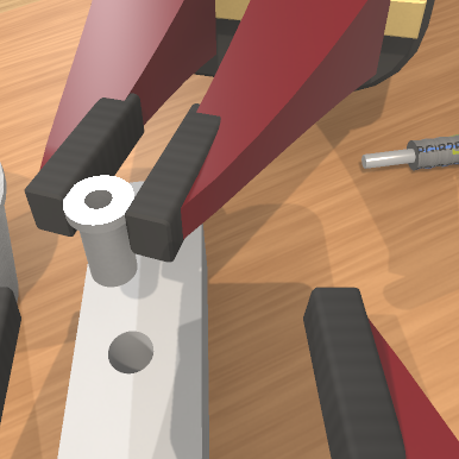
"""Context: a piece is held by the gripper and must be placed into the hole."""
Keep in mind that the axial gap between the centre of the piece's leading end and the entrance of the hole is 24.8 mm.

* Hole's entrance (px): (130, 351)
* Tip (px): (114, 268)
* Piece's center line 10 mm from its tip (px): (105, 231)
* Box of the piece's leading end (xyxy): [90, 250, 137, 286]
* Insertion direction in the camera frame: [0.12, 0.65, 0.75]
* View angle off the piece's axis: 41°
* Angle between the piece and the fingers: 90°
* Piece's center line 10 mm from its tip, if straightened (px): (103, 235)
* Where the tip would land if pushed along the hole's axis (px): (134, 332)
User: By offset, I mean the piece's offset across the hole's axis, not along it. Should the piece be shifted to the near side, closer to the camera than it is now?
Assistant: Yes
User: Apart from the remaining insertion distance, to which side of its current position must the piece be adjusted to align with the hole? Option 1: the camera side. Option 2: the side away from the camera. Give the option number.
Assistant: 1
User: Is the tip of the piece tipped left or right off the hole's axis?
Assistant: Left
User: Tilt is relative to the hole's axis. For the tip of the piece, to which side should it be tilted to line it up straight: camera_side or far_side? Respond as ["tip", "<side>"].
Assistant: ["tip", "far_side"]
